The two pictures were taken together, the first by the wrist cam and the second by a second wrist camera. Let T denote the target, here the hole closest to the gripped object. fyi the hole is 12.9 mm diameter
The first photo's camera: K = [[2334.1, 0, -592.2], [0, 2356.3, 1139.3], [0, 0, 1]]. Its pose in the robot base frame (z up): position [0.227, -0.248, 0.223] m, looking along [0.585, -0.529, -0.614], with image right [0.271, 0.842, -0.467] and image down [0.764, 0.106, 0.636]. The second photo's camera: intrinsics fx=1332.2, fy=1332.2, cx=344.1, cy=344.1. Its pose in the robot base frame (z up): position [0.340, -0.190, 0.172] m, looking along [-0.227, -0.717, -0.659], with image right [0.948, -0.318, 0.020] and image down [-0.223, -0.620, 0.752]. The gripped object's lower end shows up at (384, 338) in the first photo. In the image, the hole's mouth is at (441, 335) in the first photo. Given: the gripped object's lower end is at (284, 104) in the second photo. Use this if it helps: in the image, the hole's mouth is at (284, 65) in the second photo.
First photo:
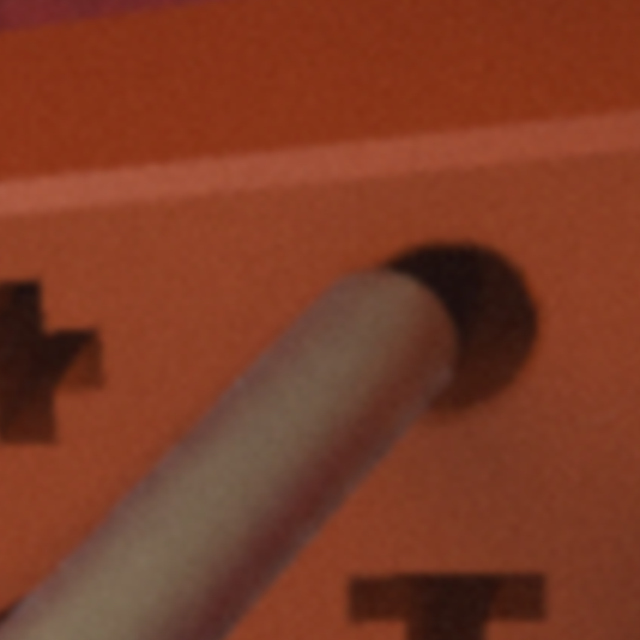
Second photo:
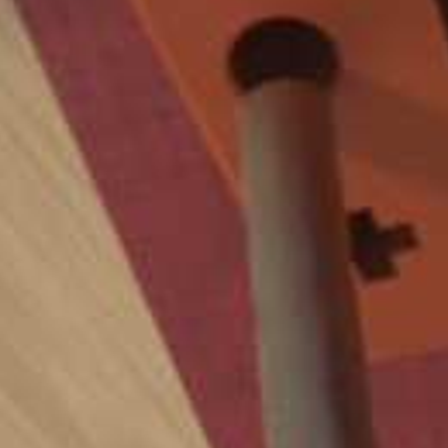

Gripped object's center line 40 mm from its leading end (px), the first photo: (130, 616)
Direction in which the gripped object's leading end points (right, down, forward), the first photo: [0.62, -0.62, 0.48]
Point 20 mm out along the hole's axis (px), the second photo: (282, 177)
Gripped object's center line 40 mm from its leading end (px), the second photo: (316, 395)
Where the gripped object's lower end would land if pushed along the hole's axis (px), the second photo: (284, 89)
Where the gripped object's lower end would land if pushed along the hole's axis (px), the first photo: (392, 322)

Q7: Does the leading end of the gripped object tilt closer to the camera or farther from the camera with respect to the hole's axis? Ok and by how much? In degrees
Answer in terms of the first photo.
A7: Closer, 6°

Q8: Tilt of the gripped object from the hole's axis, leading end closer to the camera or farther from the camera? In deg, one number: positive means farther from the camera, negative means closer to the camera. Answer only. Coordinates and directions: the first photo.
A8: -6

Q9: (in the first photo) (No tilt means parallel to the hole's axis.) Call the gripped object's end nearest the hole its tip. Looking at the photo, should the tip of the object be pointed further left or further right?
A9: It should be pointed further left.
